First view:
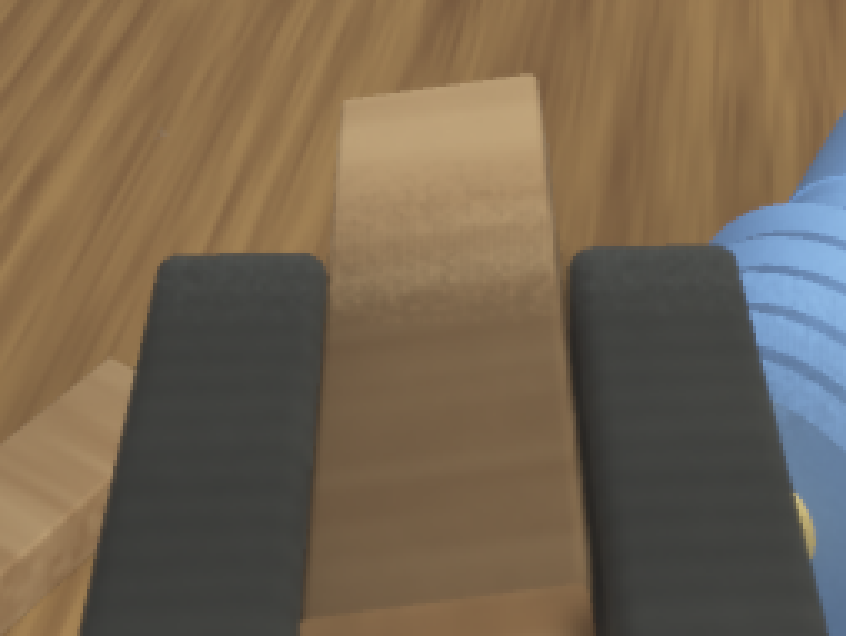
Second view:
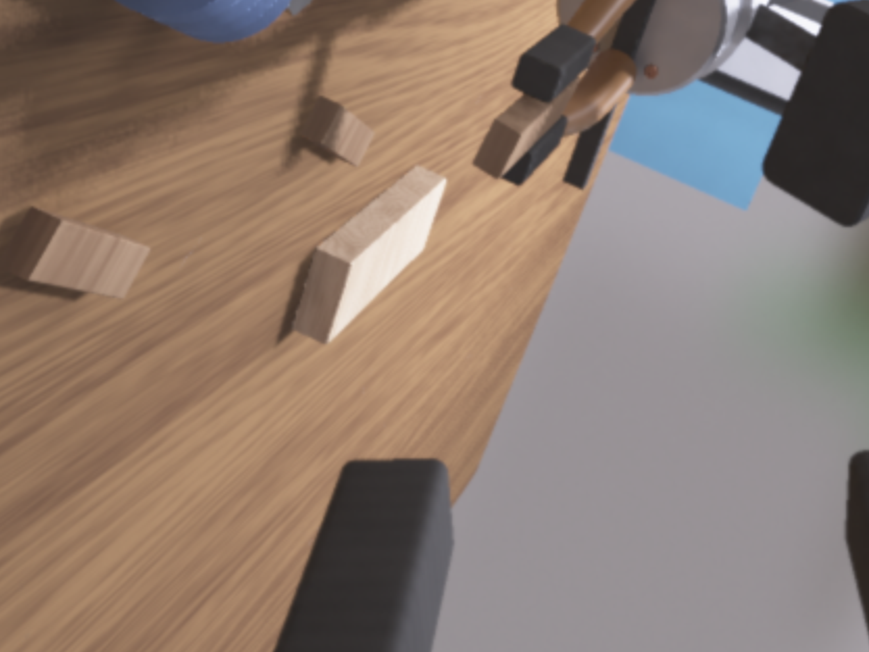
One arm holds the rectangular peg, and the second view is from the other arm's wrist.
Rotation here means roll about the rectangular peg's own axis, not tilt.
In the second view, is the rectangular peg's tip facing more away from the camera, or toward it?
Toward

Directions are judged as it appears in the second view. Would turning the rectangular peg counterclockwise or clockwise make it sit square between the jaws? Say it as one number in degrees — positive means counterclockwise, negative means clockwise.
8

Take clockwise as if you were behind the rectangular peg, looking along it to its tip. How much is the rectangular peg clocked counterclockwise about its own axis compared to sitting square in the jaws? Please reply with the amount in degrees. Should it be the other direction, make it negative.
8
